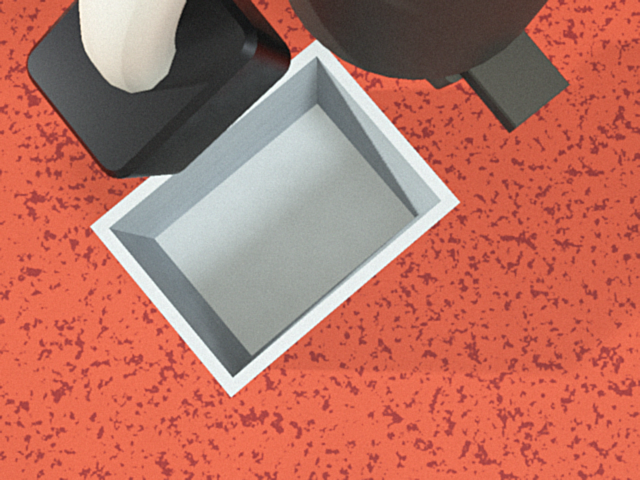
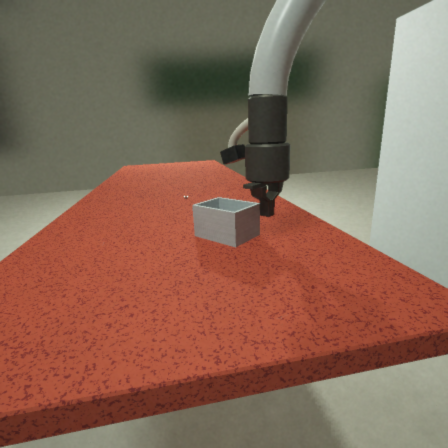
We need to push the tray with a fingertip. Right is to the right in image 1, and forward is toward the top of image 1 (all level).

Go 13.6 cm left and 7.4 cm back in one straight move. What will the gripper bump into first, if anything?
The tray
